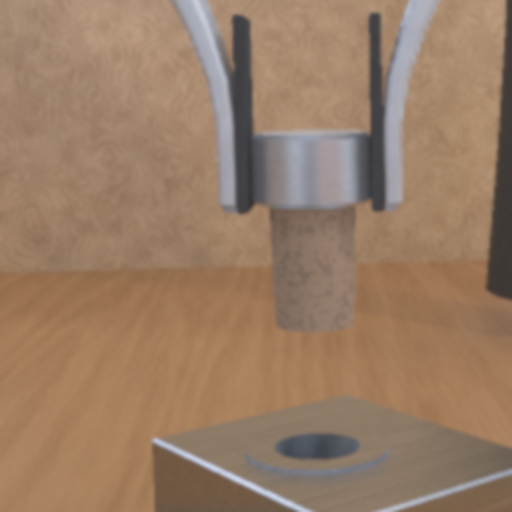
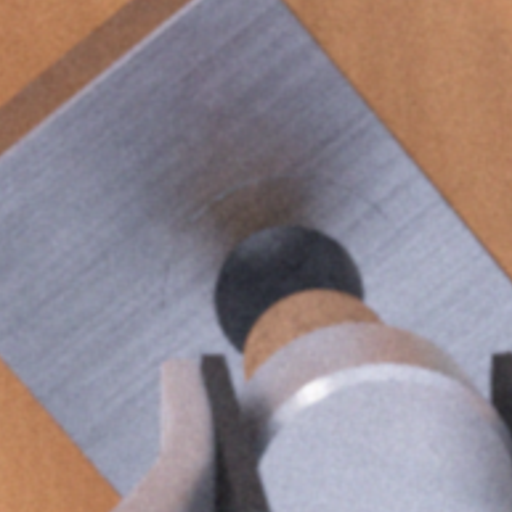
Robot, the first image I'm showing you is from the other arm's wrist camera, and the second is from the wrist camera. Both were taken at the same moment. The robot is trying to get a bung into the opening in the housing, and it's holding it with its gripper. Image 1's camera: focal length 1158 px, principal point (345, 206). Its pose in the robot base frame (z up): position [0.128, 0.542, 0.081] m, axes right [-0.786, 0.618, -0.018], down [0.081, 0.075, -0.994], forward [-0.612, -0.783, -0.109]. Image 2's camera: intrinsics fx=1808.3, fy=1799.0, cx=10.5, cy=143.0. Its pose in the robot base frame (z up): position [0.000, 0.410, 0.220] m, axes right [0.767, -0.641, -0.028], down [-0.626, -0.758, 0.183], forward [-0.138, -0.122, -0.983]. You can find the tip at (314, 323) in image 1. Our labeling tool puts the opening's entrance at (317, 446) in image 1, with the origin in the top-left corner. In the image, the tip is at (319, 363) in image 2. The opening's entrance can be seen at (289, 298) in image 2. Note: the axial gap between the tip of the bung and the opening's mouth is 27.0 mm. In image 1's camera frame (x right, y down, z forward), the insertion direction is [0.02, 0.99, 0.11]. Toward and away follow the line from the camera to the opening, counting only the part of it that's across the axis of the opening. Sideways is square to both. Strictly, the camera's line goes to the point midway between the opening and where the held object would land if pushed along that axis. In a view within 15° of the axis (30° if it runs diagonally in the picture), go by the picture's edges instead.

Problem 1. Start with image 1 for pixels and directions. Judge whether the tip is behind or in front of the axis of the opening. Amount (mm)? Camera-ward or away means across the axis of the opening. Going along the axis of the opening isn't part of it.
0 mm

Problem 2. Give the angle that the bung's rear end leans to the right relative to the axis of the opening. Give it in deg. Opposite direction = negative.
0

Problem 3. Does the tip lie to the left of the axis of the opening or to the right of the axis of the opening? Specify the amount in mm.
0 mm
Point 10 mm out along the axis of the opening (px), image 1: (316, 401)
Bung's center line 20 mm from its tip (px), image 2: (347, 424)
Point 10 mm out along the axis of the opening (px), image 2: (299, 320)
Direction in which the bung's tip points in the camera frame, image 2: [0.03, -0.18, 0.98]
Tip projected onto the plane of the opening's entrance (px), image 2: (289, 298)
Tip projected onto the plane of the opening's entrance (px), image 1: (317, 446)
